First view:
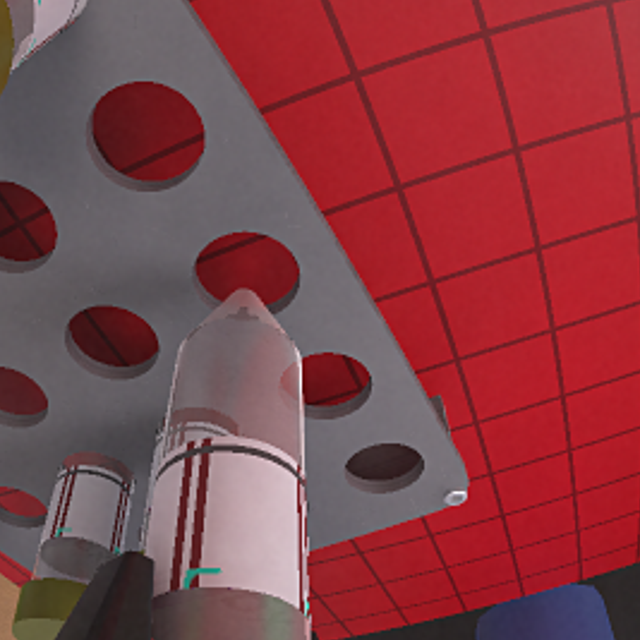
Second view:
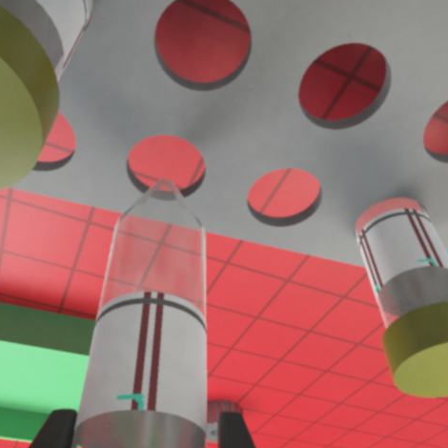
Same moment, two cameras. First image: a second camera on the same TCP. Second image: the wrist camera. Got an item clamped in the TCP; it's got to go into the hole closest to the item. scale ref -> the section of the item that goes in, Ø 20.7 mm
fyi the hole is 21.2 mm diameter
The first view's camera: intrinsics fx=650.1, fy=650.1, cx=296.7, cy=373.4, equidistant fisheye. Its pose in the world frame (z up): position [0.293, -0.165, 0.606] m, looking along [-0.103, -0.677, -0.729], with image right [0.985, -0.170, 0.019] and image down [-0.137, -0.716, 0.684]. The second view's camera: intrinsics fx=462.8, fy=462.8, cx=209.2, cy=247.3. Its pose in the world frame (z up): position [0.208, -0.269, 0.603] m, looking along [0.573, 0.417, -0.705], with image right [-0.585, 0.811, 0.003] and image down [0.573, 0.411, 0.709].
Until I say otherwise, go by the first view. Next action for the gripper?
It's lined up and straight, so guide it straight in.
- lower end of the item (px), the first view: [244, 300]
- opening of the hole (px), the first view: [246, 278]
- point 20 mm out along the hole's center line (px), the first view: [241, 344]
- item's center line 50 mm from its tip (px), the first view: [228, 527]
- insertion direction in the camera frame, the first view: [-0.02, -0.68, 0.73]
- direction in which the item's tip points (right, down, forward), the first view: [-0.02, -0.68, 0.73]
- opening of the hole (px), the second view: [166, 169]
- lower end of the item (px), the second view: [164, 186]
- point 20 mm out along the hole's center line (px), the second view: [160, 219]
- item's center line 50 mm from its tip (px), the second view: [148, 357]
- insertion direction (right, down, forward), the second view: [0.00, -0.71, 0.71]
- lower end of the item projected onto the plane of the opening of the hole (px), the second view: [166, 169]
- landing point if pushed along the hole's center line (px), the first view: [245, 277]
